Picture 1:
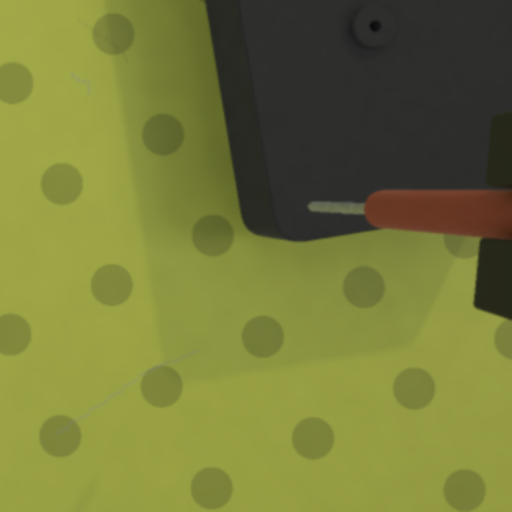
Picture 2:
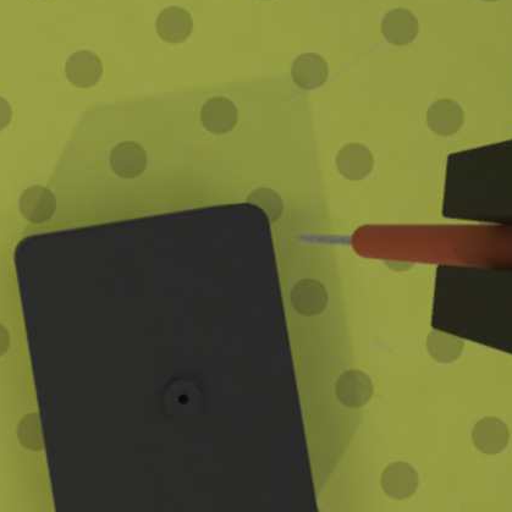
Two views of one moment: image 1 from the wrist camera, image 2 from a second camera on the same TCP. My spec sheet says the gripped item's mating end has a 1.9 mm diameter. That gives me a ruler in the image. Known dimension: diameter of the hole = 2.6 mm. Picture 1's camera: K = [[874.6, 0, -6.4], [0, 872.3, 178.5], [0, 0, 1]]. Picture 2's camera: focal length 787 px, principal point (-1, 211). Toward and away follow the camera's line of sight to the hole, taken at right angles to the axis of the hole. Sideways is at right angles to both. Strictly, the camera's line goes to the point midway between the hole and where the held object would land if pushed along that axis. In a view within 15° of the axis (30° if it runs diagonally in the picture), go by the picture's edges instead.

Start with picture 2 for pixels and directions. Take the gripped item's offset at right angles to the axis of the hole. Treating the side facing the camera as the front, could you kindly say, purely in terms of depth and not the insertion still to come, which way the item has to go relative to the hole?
Toward the front

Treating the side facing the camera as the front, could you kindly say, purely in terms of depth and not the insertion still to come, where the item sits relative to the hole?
Behind it
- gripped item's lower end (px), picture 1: (308, 206)
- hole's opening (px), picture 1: (375, 26)
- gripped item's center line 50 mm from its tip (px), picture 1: (438, 211)
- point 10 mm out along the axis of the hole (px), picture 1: (396, 16)
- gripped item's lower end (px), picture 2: (297, 237)
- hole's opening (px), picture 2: (183, 399)
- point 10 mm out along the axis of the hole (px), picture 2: (194, 409)
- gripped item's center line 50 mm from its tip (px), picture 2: (420, 243)
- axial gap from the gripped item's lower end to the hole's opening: 17.1 mm
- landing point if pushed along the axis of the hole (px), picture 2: (270, 236)
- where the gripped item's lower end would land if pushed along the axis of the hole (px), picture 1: (279, 205)
